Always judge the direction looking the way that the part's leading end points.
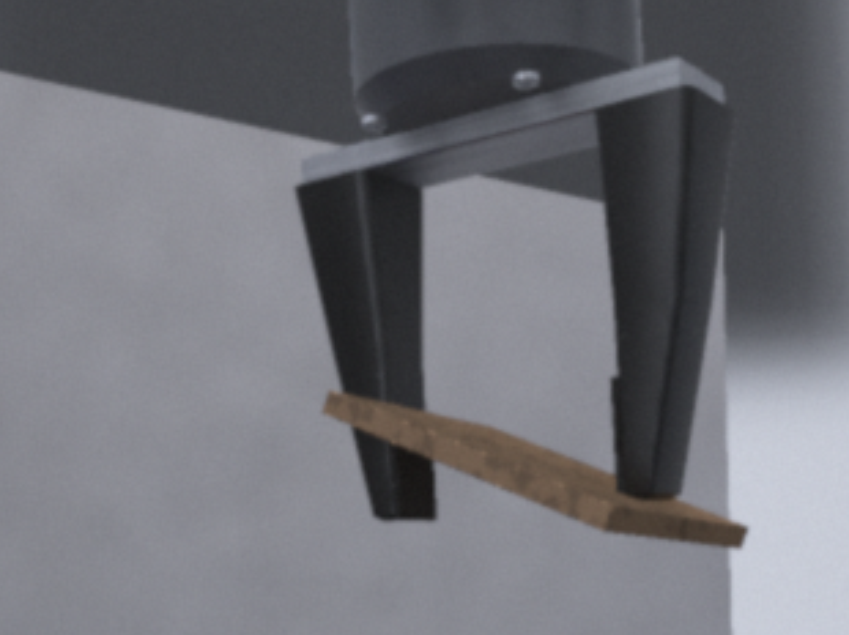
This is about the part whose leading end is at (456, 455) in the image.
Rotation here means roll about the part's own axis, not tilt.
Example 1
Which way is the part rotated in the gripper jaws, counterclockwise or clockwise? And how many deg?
Counterclockwise, 24°
